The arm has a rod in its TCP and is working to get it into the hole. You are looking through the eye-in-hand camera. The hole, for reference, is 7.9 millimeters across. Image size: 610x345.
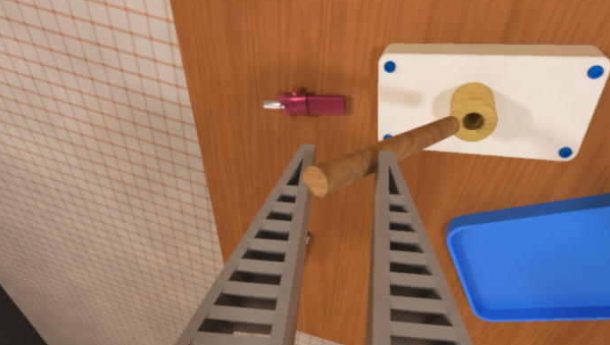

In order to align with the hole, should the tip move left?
No

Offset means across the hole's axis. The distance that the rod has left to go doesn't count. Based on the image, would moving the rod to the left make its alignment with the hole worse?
Yes

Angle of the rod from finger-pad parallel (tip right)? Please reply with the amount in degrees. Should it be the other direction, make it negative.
36

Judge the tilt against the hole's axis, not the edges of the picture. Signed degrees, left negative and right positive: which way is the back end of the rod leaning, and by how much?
-20°

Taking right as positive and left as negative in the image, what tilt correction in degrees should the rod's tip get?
-20°

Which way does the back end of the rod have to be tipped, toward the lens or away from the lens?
Away from the lens

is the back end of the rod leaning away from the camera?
no

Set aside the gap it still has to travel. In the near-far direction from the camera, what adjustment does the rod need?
Move it farther from the camera.
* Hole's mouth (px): (472, 122)
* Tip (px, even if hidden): (451, 125)
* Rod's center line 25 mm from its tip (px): (421, 137)
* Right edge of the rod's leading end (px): (458, 125)
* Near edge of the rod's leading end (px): (452, 117)
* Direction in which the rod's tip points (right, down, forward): [0.62, -0.29, 0.73]
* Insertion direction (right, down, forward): [0.26, -0.59, 0.76]
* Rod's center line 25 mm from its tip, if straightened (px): (450, 160)
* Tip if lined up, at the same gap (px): (473, 139)
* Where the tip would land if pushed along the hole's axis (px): (452, 108)
